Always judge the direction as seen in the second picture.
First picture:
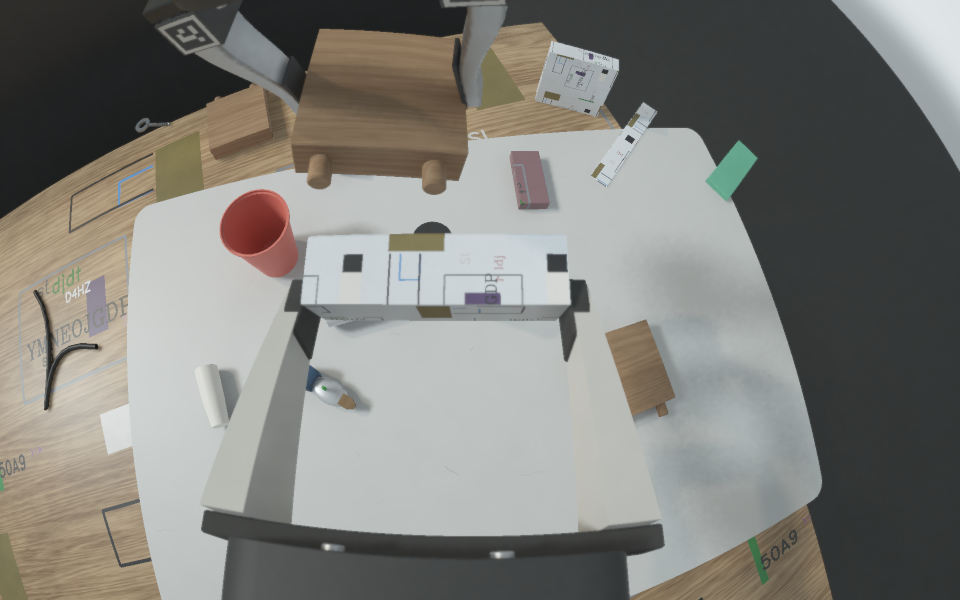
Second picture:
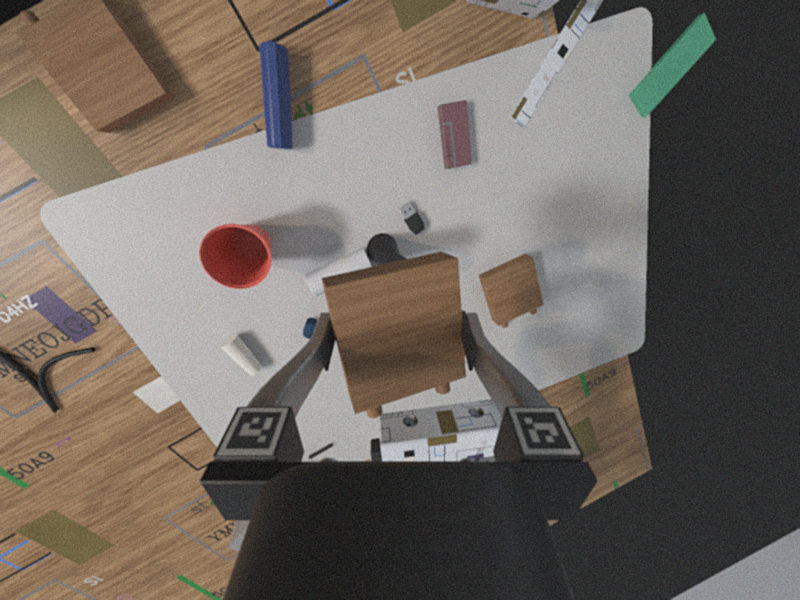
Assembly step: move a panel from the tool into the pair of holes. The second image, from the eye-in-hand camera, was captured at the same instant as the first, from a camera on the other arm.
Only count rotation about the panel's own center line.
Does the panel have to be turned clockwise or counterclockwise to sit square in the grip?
clockwise
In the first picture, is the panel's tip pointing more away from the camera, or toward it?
toward
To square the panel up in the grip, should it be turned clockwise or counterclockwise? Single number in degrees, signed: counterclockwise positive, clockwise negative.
-19
